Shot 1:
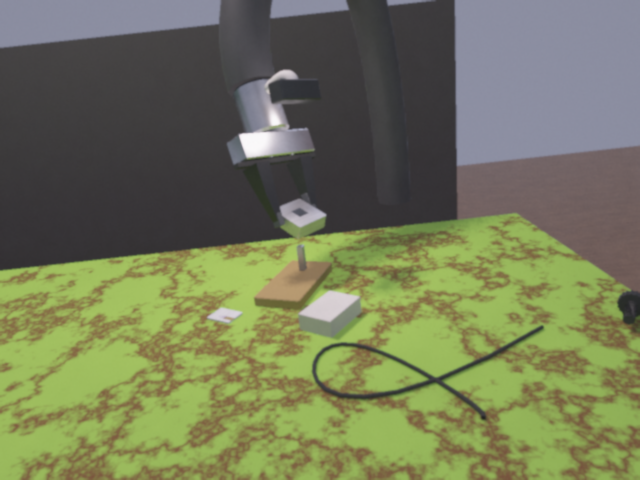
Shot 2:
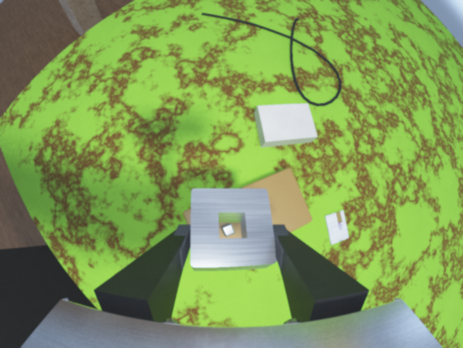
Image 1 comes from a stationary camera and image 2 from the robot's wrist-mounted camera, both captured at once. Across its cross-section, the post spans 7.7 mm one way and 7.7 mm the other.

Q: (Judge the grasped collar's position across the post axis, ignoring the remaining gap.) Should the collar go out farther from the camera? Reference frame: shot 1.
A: No

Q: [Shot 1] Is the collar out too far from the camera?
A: Yes

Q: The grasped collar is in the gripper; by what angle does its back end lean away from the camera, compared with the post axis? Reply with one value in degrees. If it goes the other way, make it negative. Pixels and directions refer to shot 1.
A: -16

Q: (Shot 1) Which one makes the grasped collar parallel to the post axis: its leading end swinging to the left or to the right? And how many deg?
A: right, 13°

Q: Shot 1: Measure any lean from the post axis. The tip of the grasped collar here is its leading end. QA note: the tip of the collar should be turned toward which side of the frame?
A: Right

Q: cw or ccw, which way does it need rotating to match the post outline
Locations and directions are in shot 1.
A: ccw

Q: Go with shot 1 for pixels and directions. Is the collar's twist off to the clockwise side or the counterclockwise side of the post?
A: clockwise
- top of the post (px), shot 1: (300, 245)
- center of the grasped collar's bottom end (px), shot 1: (298, 224)
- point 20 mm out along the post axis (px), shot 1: (298, 230)
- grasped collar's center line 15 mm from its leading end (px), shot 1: (299, 213)
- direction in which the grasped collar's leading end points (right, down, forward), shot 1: [-0.14, 0.82, 0.56]
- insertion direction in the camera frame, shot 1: [0.10, 0.94, 0.33]
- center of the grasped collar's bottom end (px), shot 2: (229, 234)
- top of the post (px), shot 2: (228, 230)
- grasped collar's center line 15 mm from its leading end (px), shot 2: (232, 226)
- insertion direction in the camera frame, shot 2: [-0.10, 0.20, 0.97]
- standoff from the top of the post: 27 mm
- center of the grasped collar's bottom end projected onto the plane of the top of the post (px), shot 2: (225, 231)
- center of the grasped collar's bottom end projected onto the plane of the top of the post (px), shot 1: (300, 244)
